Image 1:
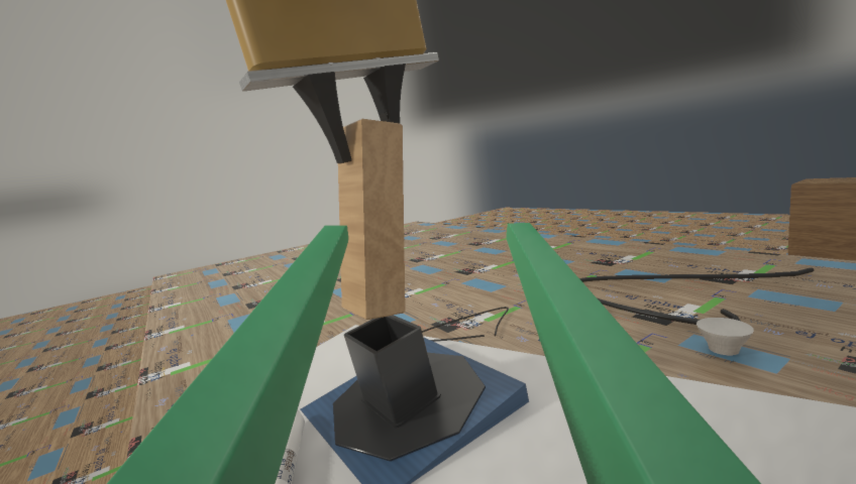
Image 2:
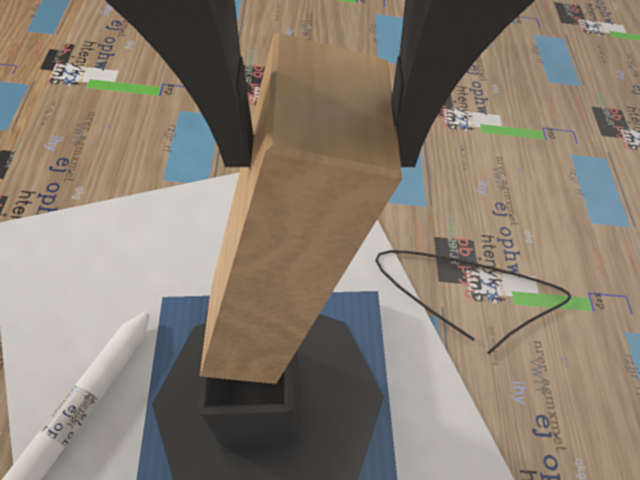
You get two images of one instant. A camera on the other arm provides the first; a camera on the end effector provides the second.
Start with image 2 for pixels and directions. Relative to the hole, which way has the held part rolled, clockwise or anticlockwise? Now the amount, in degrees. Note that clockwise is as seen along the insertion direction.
1.8 degrees clockwise

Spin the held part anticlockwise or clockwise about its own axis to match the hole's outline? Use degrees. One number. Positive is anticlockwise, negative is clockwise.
1.8

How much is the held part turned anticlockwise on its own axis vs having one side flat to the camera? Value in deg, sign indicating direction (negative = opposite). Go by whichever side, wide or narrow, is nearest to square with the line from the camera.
15.3

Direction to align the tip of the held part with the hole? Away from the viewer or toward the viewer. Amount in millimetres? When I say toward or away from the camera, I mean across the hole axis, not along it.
3.2 mm toward

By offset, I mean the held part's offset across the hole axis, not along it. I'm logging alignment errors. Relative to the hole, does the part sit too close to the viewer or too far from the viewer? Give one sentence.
It sits too far from the viewer.
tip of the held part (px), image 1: [372, 310]
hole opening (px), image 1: [381, 330]
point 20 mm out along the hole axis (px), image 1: [374, 305]
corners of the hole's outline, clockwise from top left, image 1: [348, 333], [384, 314], [415, 328], [377, 350]
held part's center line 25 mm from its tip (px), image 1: [371, 276]
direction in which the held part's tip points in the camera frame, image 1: [0.01, 1.00, 0.08]
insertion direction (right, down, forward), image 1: [0.22, 0.94, 0.26]
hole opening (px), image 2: [247, 355]
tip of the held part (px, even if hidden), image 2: [242, 334]
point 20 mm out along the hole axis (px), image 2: [241, 337]
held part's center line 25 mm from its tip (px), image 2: [252, 306]
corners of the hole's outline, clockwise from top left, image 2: [214, 312], [284, 310], [284, 403], [206, 405]
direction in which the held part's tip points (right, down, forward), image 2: [-0.28, 0.55, 0.79]
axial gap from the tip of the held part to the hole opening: 15.7 mm
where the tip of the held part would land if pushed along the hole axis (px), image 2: [246, 348]
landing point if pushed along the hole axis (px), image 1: [378, 330]
